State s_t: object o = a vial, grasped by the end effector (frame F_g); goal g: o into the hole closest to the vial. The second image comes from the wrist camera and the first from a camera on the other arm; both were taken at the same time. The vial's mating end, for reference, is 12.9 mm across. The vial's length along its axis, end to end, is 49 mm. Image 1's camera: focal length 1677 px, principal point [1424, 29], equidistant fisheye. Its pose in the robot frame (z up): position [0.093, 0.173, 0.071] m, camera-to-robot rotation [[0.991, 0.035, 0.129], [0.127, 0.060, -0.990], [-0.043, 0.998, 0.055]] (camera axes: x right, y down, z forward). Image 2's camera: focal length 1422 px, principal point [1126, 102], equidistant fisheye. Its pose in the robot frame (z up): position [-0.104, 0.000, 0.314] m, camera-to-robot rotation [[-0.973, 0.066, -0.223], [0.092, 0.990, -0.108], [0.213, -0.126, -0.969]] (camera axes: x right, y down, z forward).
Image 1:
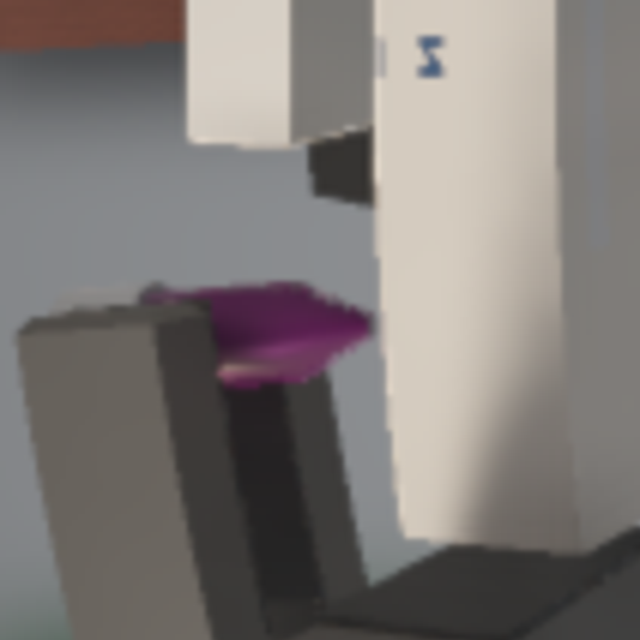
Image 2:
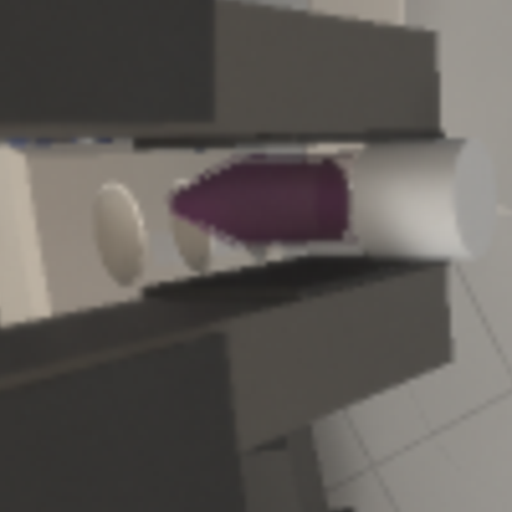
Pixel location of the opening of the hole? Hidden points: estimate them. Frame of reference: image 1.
[431, 314]

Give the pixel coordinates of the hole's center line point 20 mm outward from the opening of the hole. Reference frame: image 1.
[304, 307]

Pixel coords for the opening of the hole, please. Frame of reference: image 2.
[120, 235]

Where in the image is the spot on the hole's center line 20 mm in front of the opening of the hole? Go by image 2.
[234, 212]

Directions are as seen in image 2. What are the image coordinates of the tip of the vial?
[173, 203]

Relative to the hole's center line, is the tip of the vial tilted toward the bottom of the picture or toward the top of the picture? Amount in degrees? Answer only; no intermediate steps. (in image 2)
Up, 8 degrees

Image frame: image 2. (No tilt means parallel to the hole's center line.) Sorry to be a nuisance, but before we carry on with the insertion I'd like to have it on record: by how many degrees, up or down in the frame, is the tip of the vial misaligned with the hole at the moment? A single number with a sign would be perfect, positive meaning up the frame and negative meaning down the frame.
+8°

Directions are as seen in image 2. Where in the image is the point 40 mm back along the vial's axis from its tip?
[417, 199]

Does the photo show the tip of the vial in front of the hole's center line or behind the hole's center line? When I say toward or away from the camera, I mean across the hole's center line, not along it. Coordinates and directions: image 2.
In front

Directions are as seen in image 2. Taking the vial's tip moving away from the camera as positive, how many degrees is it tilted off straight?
6°

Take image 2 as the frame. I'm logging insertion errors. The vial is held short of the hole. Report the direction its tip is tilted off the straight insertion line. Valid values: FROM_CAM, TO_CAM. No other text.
FROM_CAM

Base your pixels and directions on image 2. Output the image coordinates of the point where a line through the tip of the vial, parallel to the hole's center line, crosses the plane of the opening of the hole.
[110, 215]

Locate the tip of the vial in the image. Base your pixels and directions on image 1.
[372, 324]

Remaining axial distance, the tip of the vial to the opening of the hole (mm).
11.1 mm

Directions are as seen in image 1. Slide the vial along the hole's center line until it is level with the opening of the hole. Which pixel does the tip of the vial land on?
[444, 328]

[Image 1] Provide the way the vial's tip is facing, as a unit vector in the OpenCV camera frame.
[0.98, -0.11, 0.17]

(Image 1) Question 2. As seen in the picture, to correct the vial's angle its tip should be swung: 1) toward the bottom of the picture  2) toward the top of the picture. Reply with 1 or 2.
1
